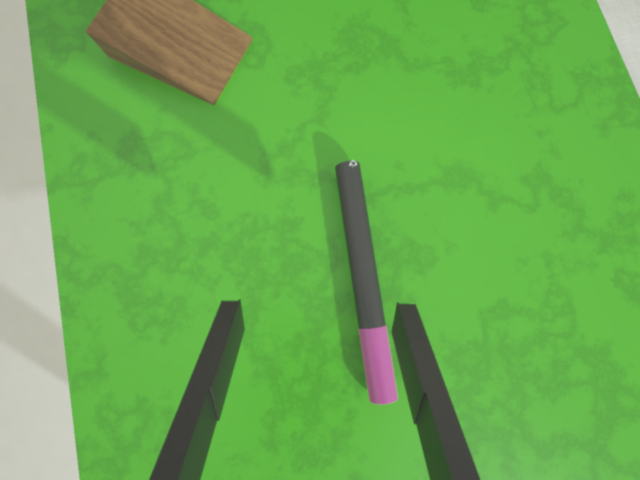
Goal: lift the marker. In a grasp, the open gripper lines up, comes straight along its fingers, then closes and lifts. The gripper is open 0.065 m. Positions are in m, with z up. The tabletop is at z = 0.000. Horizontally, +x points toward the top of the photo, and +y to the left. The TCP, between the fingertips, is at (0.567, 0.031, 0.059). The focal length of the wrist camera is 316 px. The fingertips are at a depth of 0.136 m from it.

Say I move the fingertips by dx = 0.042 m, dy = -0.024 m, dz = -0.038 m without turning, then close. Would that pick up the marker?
No.

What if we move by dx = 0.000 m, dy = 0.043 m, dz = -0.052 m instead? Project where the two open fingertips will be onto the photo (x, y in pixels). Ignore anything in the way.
(190, 307) and (300, 309)

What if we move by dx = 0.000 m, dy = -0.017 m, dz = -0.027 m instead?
(289, 310) and (415, 312)
